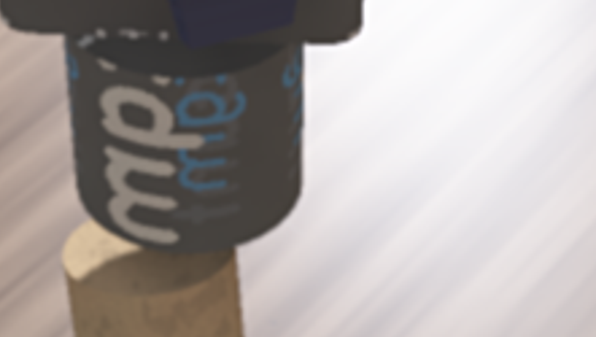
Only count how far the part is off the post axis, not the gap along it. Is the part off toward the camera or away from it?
away

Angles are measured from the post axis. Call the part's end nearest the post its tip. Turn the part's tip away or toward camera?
toward

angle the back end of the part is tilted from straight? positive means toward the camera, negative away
+9.5°

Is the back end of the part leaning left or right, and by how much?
Right, 2.8°

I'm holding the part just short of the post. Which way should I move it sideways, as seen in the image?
Left.
